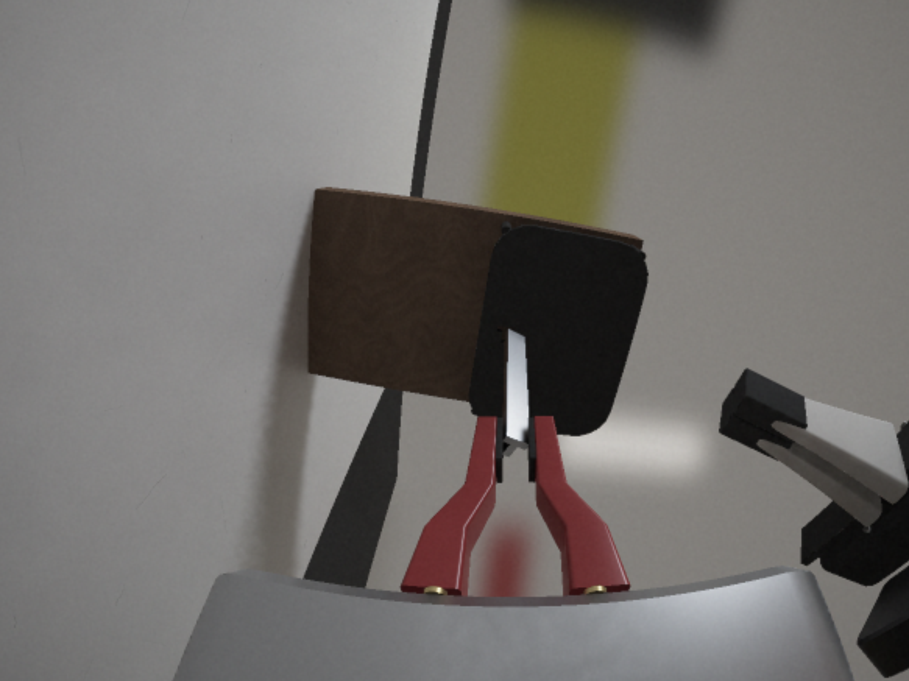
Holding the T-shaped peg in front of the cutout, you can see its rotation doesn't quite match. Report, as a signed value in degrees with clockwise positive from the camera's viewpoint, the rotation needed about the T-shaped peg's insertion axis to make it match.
-19.5 degrees
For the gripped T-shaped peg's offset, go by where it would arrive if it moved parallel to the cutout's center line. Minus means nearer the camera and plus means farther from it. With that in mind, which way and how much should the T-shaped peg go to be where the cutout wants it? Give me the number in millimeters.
+7 mm
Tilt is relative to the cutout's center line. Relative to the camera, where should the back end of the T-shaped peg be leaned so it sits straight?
Toward the camera
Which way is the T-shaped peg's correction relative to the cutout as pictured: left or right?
Left
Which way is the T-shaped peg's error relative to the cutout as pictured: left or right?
Right
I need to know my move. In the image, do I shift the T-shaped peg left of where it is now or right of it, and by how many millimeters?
Left of it, 3 mm
